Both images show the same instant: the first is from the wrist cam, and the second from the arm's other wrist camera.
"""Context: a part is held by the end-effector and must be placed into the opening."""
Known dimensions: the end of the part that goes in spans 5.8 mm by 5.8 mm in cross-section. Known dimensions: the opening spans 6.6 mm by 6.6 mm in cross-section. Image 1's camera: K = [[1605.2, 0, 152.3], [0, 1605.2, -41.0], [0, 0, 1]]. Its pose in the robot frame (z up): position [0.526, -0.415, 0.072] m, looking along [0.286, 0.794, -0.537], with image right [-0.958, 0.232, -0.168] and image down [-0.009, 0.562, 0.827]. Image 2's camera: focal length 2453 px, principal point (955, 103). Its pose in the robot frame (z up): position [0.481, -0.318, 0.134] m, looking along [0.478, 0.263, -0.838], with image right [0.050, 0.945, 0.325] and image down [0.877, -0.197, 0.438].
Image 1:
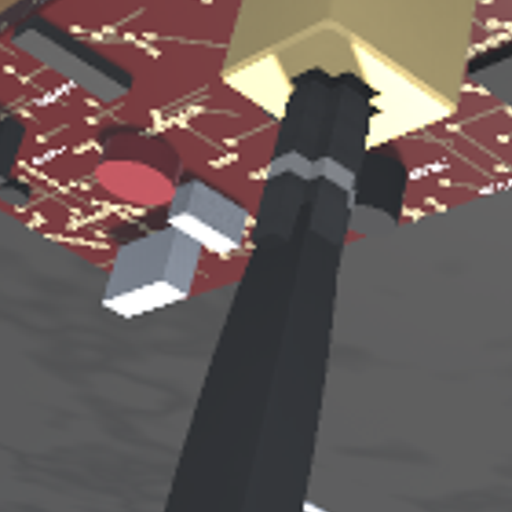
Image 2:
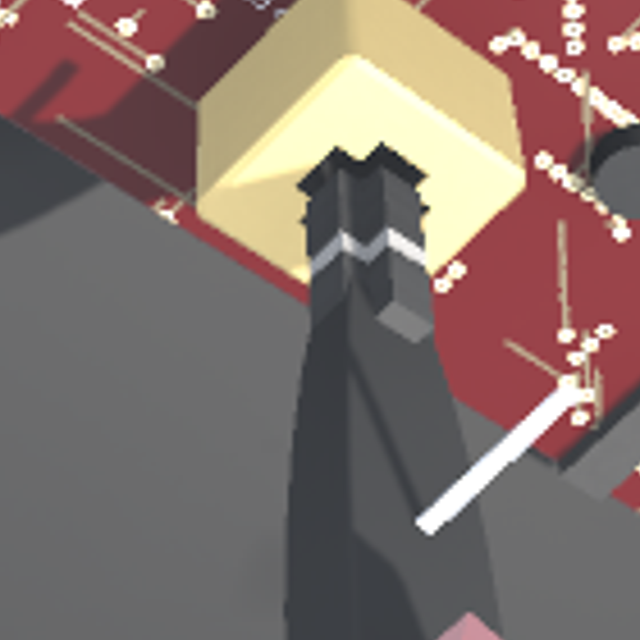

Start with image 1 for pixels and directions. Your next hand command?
It's lined up and straight, so push it straight in.
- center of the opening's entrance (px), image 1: (335, 96)
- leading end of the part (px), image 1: (331, 102)
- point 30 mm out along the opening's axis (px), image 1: (240, 497)
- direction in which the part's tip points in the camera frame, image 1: [0.26, -0.77, 0.58]
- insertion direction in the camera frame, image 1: [0.26, -0.77, 0.58]
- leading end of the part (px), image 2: (363, 207)
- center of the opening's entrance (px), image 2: (364, 198)
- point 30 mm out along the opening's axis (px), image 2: (395, 578)
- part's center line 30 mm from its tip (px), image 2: (393, 593)
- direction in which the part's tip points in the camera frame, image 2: [-0.24, -0.52, 0.82]
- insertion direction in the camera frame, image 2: [-0.24, -0.52, 0.82]
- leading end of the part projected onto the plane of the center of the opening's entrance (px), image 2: (363, 201)
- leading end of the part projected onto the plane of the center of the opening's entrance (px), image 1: (332, 95)
